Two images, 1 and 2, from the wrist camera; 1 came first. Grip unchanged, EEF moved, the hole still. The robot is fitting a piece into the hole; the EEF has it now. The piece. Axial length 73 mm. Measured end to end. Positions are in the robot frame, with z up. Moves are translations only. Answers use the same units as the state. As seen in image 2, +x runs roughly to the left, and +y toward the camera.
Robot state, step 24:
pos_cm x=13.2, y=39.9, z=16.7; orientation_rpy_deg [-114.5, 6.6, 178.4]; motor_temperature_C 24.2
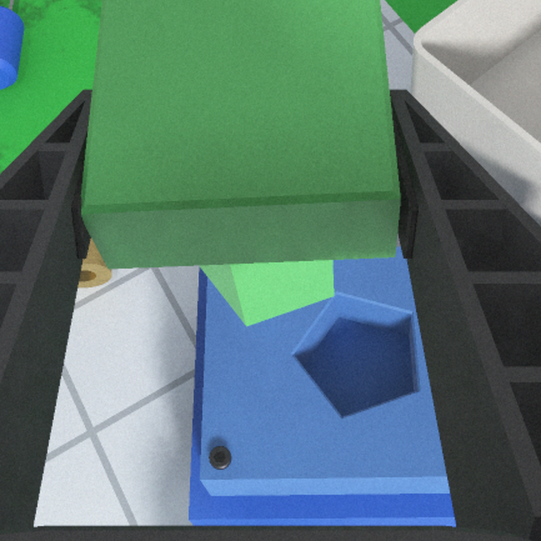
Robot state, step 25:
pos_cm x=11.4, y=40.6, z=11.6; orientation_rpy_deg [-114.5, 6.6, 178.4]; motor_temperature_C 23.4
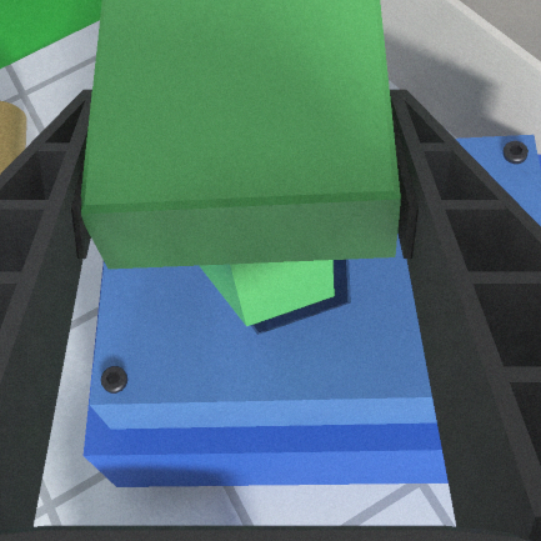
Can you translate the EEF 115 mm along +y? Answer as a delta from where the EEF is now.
x=0.0, y=11.5, z=0.0

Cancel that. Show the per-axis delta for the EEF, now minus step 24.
x=-1.8, y=0.7, z=-5.1

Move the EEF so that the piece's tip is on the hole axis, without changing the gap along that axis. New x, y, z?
x=11.2, y=40.2, z=11.6

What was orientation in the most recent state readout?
[-114.5, 6.6, 178.4]
